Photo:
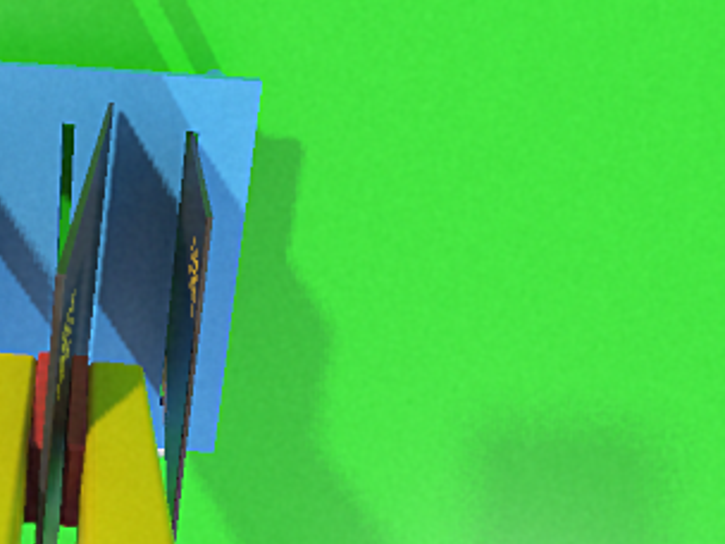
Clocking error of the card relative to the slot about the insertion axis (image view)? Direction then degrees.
CW 2 deg
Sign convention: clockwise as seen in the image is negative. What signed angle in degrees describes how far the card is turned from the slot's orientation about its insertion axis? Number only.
-2
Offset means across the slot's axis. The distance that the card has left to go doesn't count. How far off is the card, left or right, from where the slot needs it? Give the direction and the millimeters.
5.7 mm right
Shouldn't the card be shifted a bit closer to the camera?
No
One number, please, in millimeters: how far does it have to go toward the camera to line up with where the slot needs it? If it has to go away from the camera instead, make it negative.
-6.3 mm
